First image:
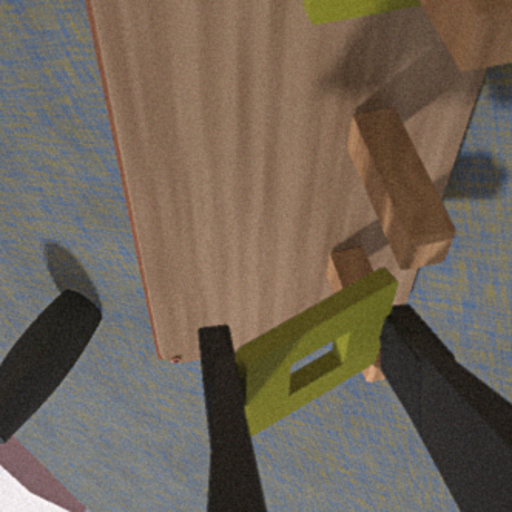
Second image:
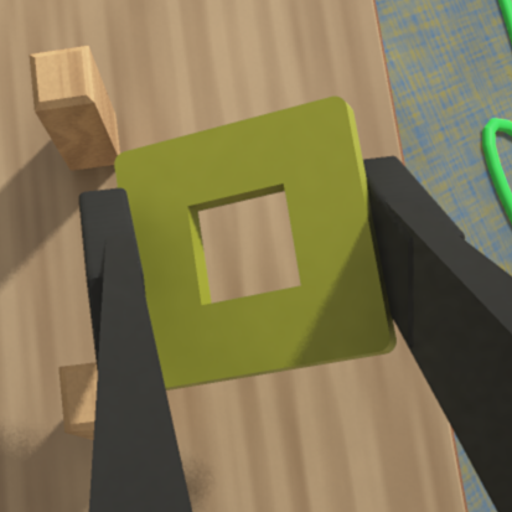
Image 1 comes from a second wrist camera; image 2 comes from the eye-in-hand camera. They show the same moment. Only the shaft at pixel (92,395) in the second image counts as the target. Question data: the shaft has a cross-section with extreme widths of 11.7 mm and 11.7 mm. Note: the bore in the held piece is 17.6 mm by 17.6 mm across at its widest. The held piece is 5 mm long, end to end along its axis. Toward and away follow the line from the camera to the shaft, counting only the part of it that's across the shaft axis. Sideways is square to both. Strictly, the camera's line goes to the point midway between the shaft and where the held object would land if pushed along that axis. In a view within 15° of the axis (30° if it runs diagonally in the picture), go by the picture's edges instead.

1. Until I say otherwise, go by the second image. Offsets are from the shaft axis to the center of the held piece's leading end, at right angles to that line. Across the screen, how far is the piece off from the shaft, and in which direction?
28.9 mm to the right
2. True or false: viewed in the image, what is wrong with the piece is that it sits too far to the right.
True
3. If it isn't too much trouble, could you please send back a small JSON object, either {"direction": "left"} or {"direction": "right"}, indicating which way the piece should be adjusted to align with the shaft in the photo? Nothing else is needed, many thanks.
{"direction": "left"}
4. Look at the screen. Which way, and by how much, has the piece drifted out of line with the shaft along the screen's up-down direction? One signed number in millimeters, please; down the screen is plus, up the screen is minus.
-24.1 mm
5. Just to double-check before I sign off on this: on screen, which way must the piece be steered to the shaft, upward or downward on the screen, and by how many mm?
Downward, 24.1 mm
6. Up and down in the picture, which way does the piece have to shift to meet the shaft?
Down
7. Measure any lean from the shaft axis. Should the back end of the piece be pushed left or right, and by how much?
Right, 18°
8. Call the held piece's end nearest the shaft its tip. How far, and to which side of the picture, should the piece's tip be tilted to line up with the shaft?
18° to the left
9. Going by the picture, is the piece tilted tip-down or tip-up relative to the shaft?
tip-up
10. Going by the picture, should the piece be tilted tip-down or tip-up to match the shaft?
tip-down
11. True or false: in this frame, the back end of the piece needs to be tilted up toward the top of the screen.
True
